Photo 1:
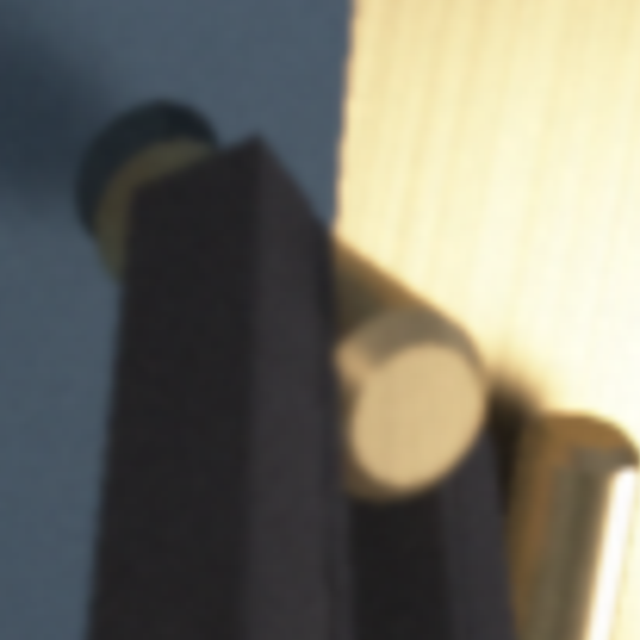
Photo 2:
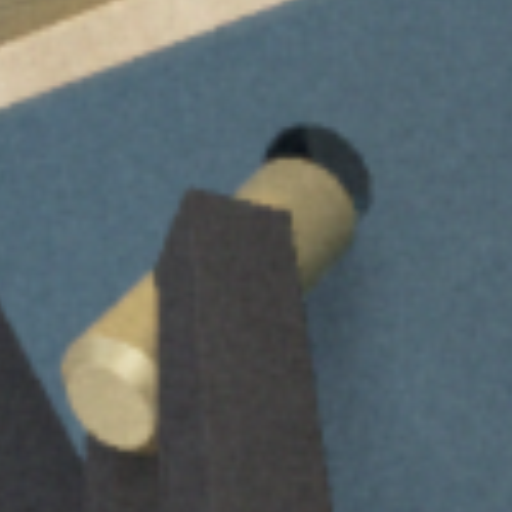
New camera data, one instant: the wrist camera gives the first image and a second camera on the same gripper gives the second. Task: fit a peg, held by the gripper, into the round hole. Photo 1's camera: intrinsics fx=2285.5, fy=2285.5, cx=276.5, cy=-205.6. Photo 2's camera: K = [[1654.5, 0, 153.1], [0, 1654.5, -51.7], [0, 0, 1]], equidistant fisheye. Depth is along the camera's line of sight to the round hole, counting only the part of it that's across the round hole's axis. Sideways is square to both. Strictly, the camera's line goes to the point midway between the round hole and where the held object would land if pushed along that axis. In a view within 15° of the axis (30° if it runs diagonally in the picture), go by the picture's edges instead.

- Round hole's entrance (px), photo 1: (150, 179)
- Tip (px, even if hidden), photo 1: (162, 213)
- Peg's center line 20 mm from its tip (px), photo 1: (288, 313)
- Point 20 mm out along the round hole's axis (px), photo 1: (282, 285)
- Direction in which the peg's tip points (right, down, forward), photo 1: [-0.45, -0.16, 0.88]
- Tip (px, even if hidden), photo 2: (310, 203)
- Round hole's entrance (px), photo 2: (317, 179)
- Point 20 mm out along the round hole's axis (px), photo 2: (221, 270)
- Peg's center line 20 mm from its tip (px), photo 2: (208, 307)
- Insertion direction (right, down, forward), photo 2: [0.52, -0.31, 0.80]
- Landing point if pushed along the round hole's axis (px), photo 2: (328, 186)
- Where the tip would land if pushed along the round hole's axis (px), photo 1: (137, 193)
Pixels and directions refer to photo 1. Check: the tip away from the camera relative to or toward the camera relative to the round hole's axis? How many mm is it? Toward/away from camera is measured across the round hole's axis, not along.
0.1 mm toward
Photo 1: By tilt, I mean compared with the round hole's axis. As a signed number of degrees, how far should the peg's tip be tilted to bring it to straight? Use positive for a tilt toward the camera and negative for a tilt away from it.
+4°
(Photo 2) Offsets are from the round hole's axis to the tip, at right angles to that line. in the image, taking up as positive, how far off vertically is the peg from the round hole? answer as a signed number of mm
-1.3 mm
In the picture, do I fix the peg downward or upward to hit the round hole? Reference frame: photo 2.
Fix it upward in the picture.
